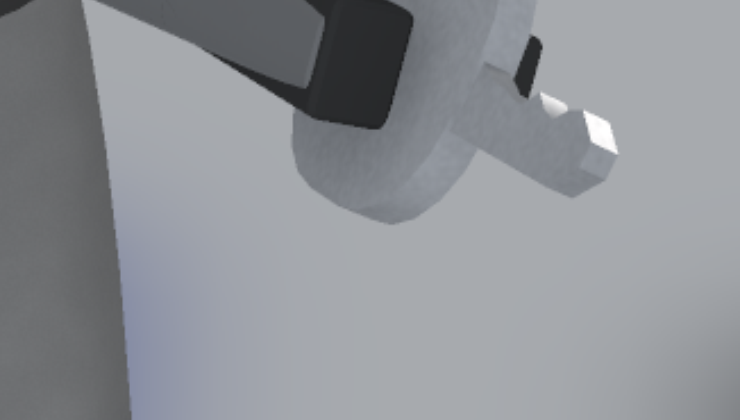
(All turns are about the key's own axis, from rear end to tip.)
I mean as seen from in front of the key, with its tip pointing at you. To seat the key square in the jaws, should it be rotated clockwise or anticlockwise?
Anticlockwise

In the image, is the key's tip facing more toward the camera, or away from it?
Toward

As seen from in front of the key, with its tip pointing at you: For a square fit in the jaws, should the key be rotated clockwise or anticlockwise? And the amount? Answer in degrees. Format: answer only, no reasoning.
Anticlockwise, 12 deg

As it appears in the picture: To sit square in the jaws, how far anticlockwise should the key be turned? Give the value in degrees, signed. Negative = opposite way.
12
